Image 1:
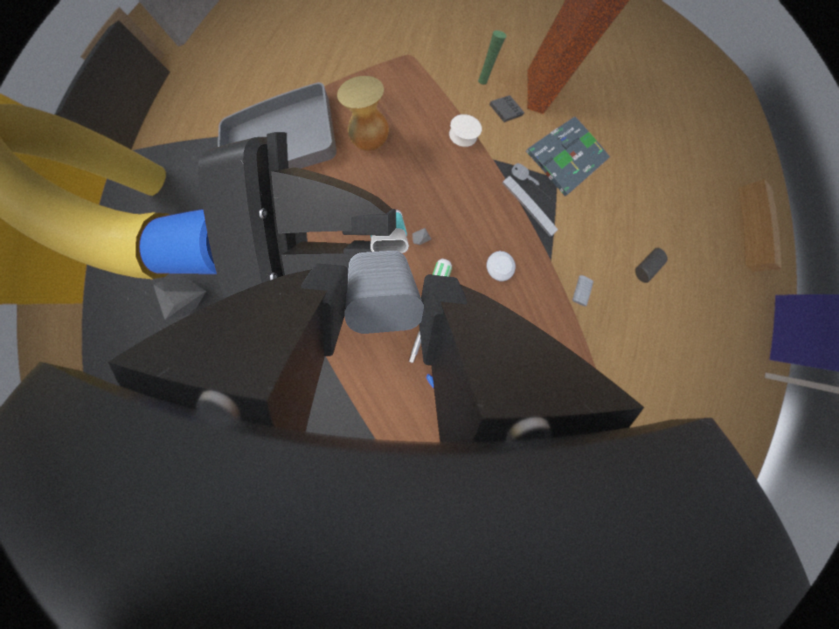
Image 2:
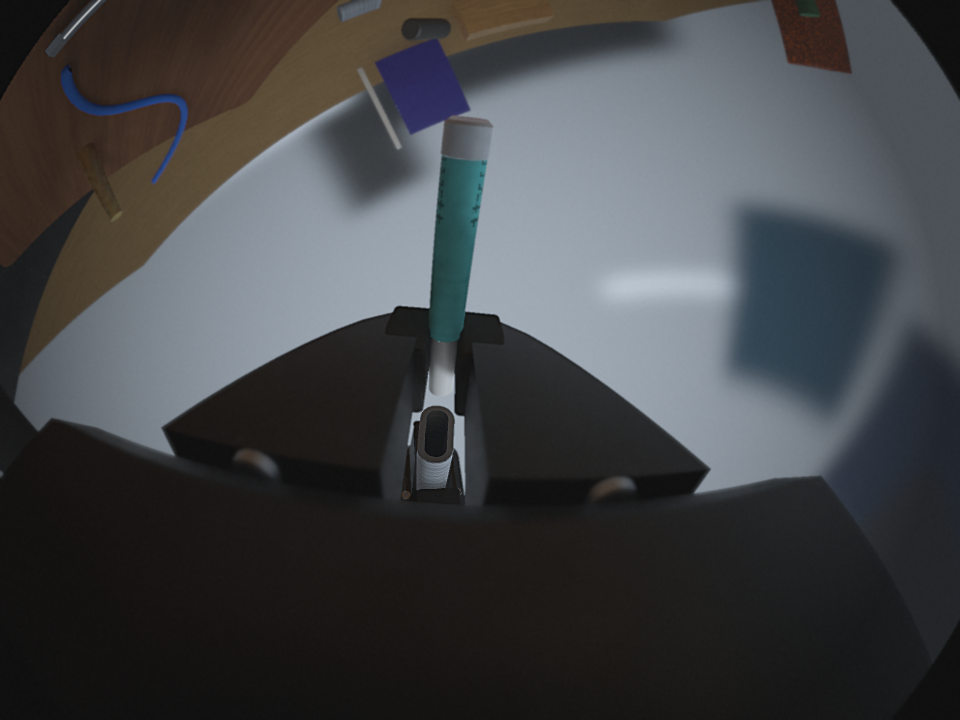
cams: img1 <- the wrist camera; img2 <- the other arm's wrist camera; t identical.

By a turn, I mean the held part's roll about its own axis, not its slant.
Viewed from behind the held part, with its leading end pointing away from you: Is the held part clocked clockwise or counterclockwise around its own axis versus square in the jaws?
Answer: Counterclockwise
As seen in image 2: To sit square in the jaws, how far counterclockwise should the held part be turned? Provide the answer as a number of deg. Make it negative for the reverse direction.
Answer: +8
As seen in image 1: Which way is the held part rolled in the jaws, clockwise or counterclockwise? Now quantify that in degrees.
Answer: 8 degrees counterclockwise
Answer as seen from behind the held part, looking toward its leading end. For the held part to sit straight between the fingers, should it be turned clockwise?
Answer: Yes
